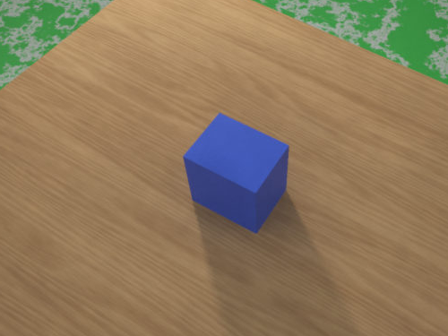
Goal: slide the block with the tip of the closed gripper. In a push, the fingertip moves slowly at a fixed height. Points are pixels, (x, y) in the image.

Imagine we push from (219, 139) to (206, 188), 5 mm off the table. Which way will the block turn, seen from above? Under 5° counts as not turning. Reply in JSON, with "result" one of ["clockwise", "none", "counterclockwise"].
{"result": "counterclockwise"}
